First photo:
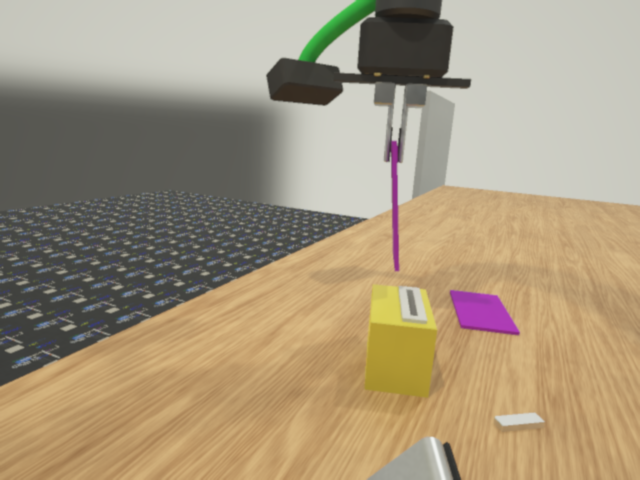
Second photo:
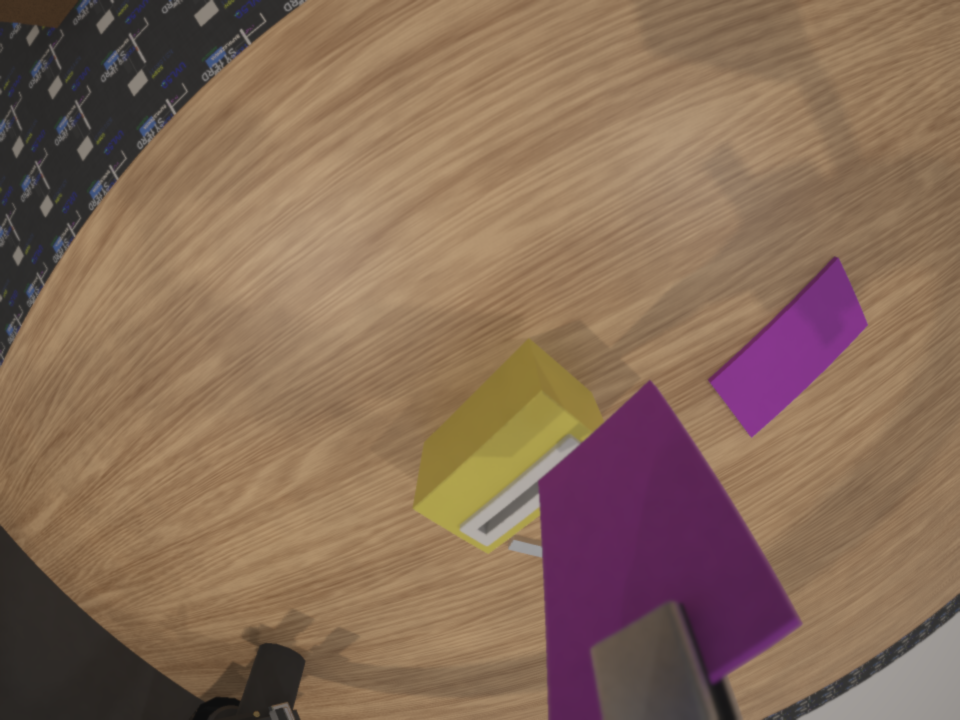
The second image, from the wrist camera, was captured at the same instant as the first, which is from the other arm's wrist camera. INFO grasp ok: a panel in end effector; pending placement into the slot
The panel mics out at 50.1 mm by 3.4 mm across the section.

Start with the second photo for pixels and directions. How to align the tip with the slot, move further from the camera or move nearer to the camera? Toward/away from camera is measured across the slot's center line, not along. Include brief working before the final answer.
The second photo: tip at x=595, y=435, slot at x=525, y=497
The first photo: tip at x=395, y=263, slot at x=411, y=301
Let g be the gap along the axis, d the offset away from the second photo's camera, and s the offset to the right in the second photo
s ≈ 29.2 mm
In the second photo it looks -16.9 mm out along the axis: 0.67 g + 0.74 d - 0.09 s = -16.9
In the first photo it looks 28.2 mm out along the axis: 0.94 g - 0.16 d + 0.31 s = 28.2
Solving: g = 14.8 mm, d = -32.7 mm
Final answer: further
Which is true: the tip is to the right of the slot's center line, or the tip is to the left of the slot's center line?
right
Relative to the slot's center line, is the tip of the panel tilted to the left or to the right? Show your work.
Tip at x=595, y=435
50 mm back along its center line: x=625, y=536
If it were straight, that would be at x=636, y=549
The difference has a component of 9.7 px to the left
At about 4.19 px/mm, that's 9.7 / 4.19 = 2.3 mm
Its back end leans asin(2.3 / 50) = 3° that way, so its tip points to the right
Final answer: right
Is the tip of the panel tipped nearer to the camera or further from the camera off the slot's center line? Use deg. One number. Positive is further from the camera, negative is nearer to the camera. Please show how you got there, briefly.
Tip at x=595, y=435
50 mm back along its center line: x=625, y=536
If it were straight, that would be at x=636, y=549
The difference has a component of 14.6 px nearer to the camera
At about 2.67 px/mm, that's 14.6 / 2.67 = 5.5 mm
Its back end leans asin(5.5 / 50) = 6° that way, so its tip points further from the camera
Final answer: 6
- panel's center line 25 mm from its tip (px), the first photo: x=395, y=232
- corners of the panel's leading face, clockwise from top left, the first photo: x=392, y=255, x=396, y=255, x=399, y=271, x=394, y=271
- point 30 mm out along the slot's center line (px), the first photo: x=416, y=260
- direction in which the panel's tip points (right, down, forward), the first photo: [0.05, 0.98, 0.20]
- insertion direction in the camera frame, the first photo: [-0.06, 0.97, 0.24]
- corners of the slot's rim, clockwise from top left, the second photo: x=477, y=529, x=569, y=454, x=578, y=461, x=486, y=535
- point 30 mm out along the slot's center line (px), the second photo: x=532, y=554
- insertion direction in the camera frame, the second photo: [0.00, -0.42, 0.91]
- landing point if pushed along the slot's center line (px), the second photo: x=586, y=411
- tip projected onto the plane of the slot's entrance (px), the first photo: x=393, y=280
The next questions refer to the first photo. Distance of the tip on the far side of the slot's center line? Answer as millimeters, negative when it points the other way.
41.4
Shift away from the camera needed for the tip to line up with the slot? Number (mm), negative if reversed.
-41.4
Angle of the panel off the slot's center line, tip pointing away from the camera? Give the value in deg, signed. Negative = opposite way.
-1
